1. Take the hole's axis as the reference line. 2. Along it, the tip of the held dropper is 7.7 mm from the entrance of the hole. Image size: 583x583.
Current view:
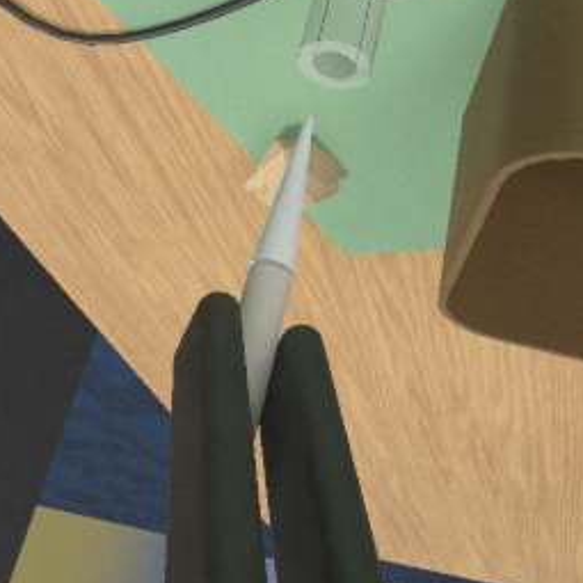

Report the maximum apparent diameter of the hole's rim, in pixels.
44 px

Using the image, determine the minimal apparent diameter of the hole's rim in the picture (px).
27 px

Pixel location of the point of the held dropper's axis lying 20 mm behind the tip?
[286, 212]

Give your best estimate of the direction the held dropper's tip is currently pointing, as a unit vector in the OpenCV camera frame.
[0.26, -0.79, 0.56]

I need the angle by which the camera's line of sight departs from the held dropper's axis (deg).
55.6°

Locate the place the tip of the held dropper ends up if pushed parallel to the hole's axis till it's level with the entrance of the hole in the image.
[317, 86]

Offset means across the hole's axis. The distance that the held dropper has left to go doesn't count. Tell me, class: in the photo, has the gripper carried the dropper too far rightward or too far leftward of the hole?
It has carried it too far leftward.

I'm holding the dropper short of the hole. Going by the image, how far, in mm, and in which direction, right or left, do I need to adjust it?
2.0 mm, right

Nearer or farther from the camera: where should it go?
nearer
